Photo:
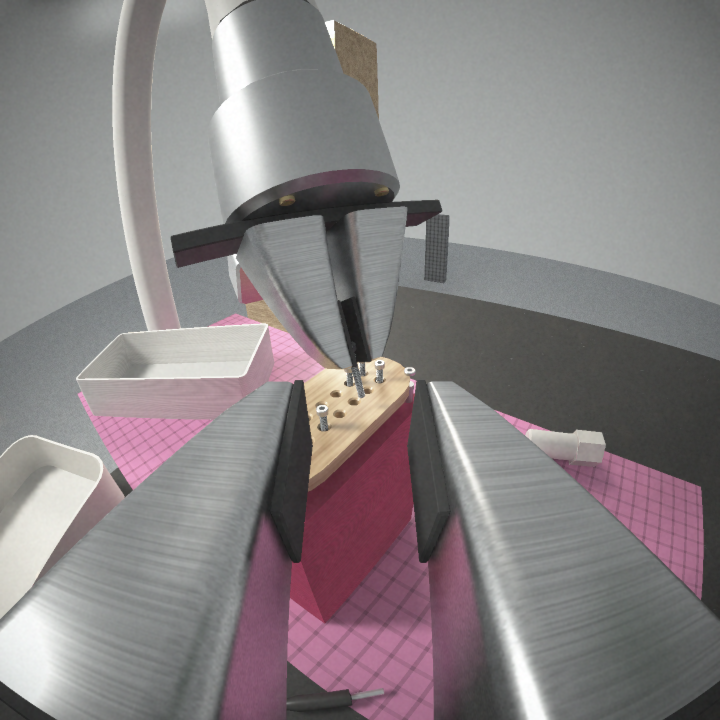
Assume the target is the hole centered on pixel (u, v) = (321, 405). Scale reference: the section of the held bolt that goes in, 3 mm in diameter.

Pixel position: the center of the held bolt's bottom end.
(361, 396)

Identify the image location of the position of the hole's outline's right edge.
(327, 404)

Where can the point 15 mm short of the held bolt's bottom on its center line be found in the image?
(354, 367)

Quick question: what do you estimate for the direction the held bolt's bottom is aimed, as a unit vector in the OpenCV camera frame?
[0.19, 0.80, 0.58]

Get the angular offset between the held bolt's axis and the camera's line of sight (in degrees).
49°

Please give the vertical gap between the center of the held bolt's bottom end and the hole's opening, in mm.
5.8 mm

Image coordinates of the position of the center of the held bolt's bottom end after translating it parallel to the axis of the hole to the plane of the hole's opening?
(362, 407)

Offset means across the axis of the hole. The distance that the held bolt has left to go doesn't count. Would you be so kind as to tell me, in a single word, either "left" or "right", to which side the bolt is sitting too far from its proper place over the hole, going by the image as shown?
right

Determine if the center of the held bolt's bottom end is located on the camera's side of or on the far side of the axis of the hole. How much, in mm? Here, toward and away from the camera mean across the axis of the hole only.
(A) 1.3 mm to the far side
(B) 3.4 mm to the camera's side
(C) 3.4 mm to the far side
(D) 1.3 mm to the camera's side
B

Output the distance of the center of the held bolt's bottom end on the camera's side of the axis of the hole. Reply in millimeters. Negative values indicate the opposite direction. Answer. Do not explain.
3.4

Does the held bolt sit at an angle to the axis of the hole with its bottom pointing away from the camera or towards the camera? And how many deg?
away, 4°

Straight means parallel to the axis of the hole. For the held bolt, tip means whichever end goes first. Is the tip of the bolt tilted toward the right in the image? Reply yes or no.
yes

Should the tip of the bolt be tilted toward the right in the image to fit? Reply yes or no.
no
